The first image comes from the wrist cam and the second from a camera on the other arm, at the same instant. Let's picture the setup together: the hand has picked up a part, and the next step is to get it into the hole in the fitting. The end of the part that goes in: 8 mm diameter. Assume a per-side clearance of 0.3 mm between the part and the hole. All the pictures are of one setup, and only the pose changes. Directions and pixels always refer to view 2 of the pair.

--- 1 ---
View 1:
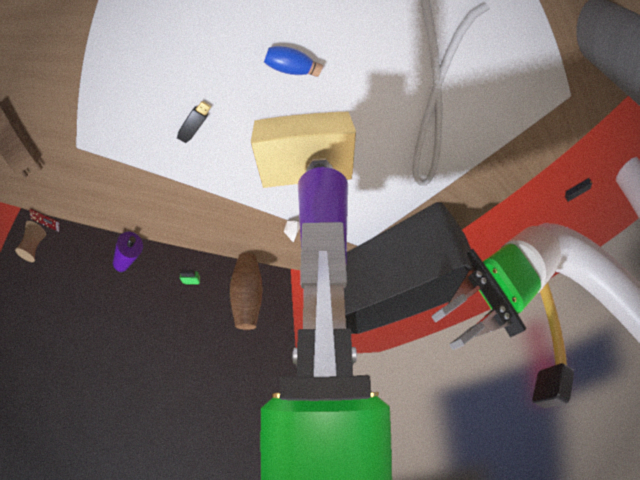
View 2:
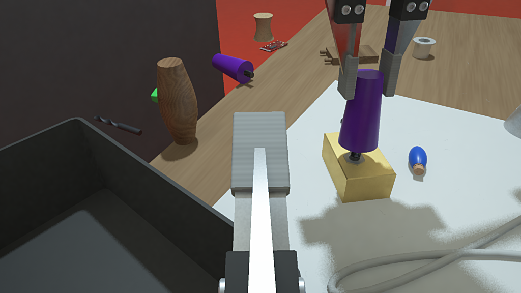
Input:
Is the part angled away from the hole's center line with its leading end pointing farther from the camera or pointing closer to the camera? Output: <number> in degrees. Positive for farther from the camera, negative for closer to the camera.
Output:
-5
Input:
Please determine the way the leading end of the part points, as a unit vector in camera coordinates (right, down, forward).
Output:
[0.03, 0.84, 0.54]

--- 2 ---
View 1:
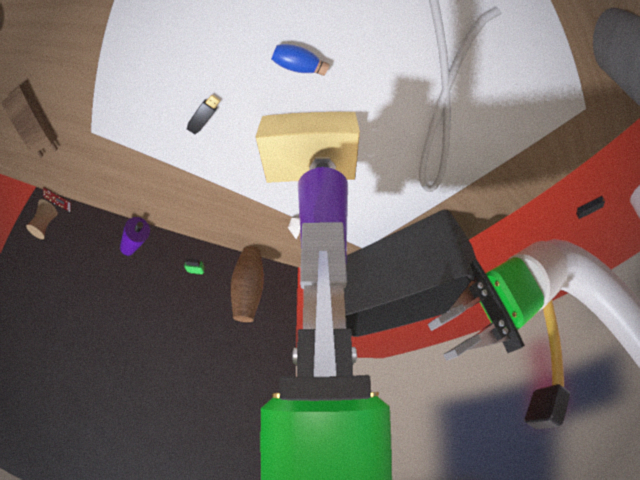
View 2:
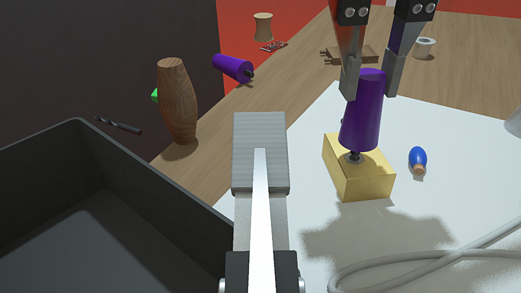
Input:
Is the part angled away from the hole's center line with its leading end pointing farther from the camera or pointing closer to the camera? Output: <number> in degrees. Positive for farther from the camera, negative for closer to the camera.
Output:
0
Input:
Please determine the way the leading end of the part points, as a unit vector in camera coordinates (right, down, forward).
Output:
[0.02, 0.79, 0.61]
